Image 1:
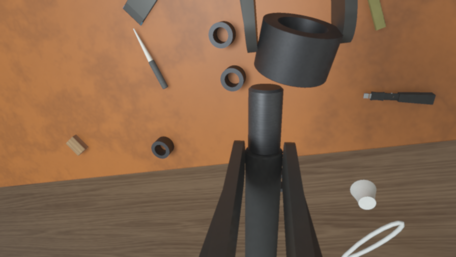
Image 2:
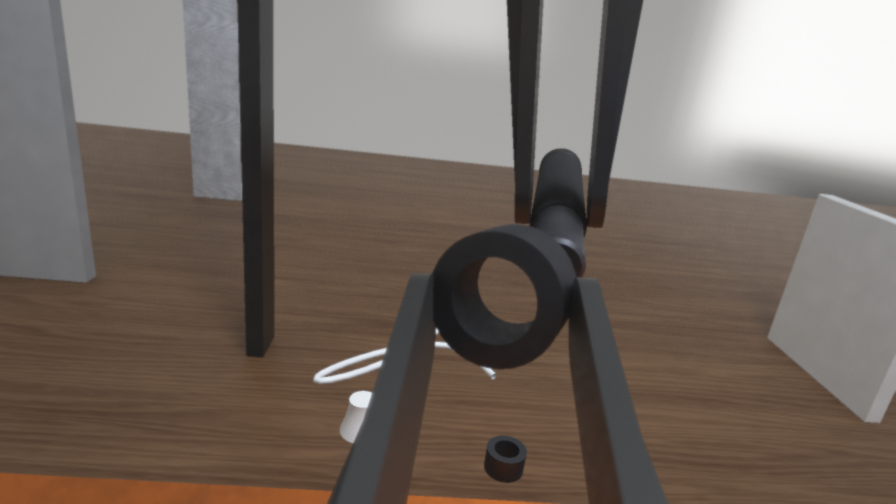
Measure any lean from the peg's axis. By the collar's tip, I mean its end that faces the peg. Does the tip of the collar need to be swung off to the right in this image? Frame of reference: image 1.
Yes.
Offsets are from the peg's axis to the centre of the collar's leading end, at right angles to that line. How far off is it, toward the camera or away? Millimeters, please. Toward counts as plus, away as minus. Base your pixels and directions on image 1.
-3.1 mm
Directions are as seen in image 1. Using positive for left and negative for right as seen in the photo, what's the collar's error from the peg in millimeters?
-8.5 mm
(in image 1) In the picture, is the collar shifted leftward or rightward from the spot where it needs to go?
It's shifted rightward.
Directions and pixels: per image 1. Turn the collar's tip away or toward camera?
toward
